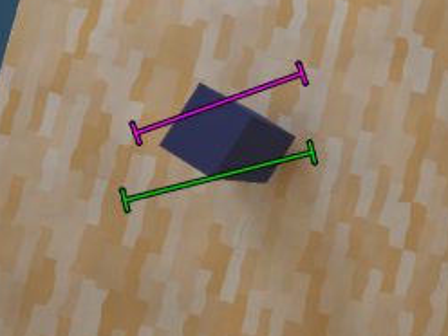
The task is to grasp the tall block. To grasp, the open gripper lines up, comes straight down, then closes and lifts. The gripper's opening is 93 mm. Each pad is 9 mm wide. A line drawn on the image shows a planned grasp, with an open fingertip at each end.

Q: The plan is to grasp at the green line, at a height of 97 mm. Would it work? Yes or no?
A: No
